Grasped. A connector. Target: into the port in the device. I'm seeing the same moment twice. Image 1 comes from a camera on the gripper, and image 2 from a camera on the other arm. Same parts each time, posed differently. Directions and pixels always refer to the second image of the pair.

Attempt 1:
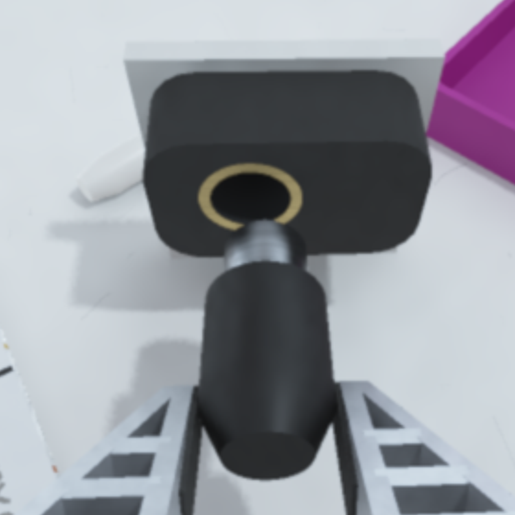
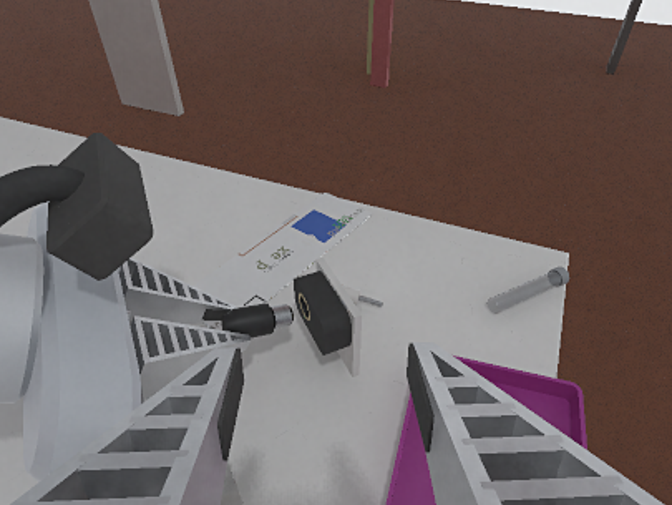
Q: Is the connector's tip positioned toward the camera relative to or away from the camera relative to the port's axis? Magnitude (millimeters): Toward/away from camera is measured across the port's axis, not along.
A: Toward, 1.8 mm
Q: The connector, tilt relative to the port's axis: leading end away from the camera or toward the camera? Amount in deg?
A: Away, 8°
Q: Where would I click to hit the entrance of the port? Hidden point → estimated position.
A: [304, 306]
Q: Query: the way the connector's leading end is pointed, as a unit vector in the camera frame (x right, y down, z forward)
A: [0.88, -0.15, 0.45]
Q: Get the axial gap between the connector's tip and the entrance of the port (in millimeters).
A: 9.9 mm

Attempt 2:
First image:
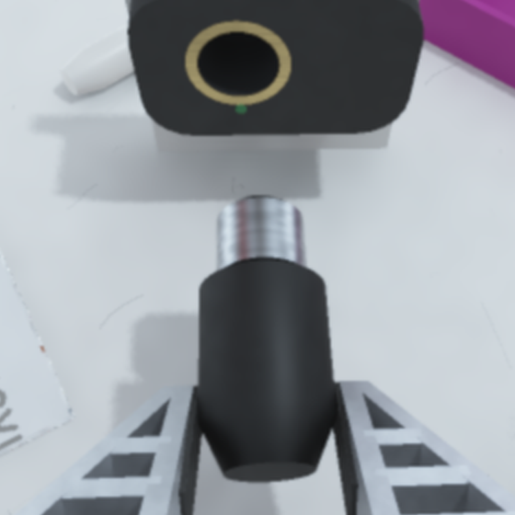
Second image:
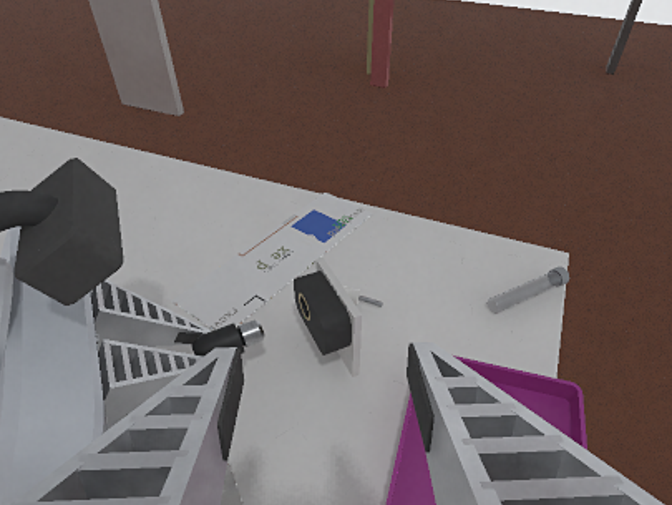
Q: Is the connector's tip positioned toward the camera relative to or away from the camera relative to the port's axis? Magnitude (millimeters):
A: Away, 0.7 mm
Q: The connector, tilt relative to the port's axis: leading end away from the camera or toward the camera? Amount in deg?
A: Toward, 2°
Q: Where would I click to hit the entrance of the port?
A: [304, 306]
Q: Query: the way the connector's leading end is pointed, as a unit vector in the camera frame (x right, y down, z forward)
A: [0.89, -0.33, 0.30]
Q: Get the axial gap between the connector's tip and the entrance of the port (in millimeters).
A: 28.8 mm

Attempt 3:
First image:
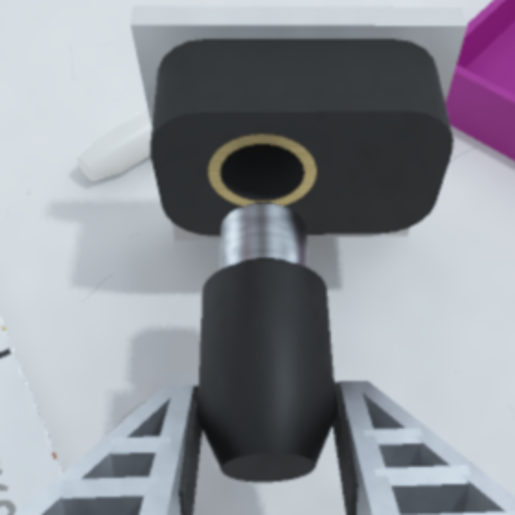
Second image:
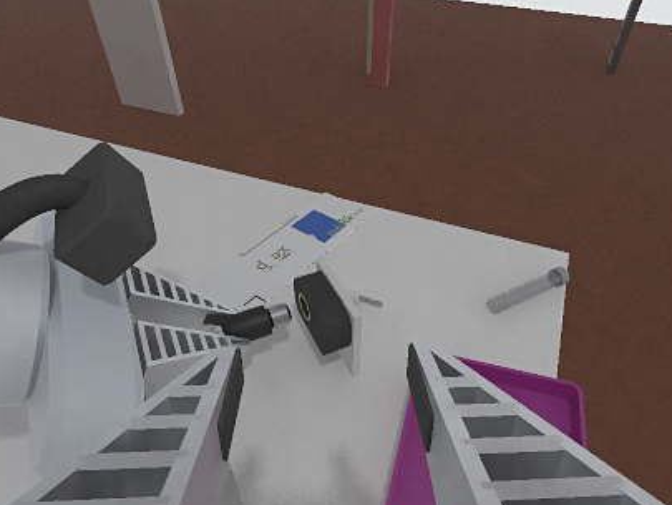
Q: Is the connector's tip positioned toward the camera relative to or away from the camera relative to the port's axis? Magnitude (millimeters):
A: 0.0 mm
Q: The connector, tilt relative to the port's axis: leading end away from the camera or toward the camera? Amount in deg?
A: 0°
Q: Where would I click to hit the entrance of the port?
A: [304, 306]
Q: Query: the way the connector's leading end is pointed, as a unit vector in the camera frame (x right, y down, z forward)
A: [0.90, -0.29, 0.33]
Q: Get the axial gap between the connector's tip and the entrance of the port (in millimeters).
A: 10.1 mm
